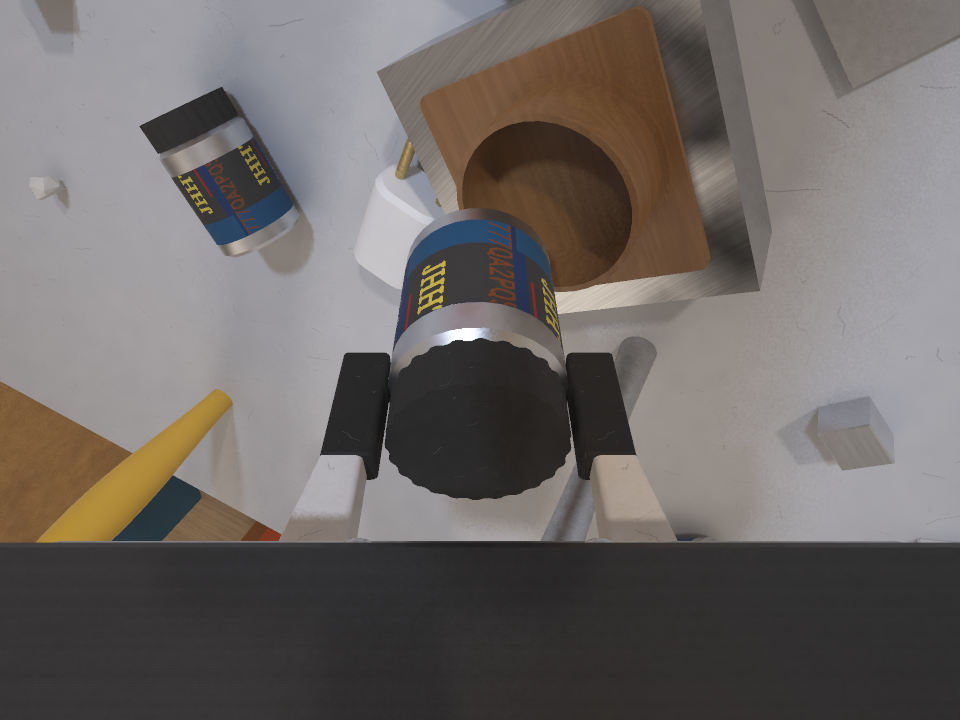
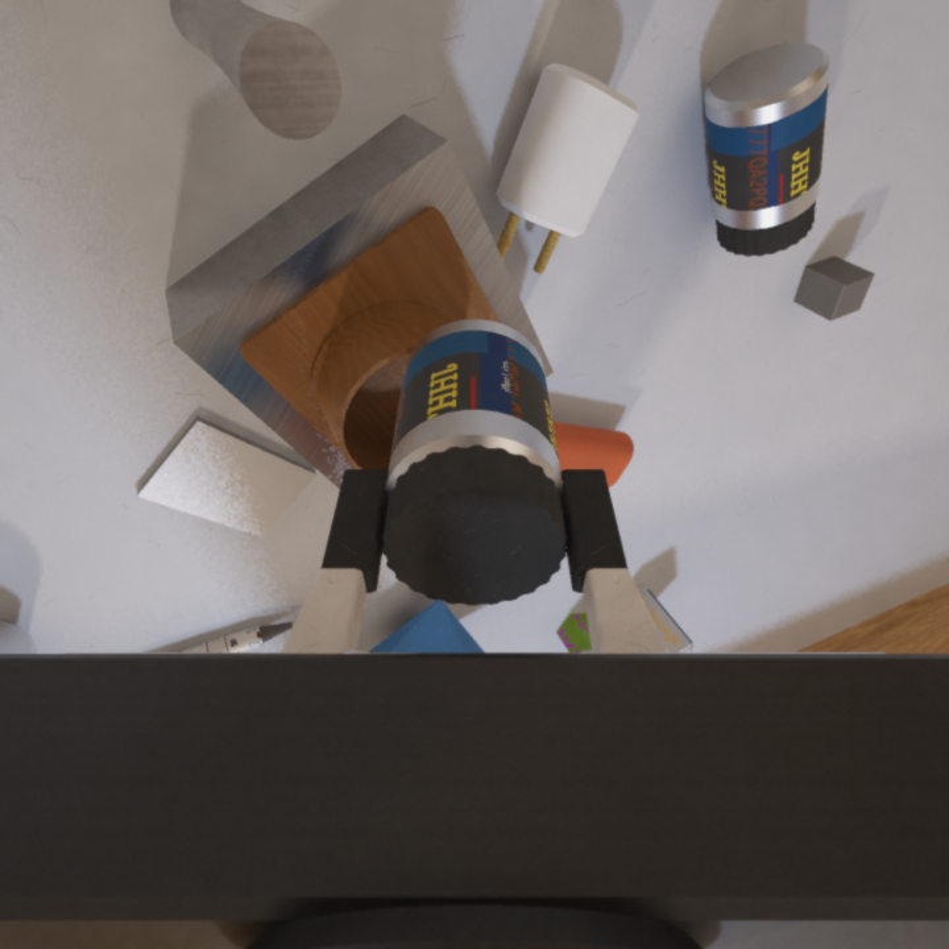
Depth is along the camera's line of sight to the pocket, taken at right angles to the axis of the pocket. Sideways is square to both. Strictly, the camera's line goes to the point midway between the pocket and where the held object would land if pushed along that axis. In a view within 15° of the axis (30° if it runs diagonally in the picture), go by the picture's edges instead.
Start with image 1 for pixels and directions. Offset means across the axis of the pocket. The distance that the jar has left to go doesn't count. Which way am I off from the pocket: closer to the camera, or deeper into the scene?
Deeper into the scene.
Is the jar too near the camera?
No
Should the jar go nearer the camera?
Yes
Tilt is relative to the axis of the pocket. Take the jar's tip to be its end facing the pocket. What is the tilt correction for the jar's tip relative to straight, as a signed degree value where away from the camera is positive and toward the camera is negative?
-13.4°
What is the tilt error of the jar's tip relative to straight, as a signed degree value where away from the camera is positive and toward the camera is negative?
+13.4°
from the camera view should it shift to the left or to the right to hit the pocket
to the right
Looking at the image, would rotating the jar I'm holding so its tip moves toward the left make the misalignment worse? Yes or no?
Yes
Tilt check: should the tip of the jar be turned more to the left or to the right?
right
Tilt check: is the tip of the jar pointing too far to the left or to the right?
left
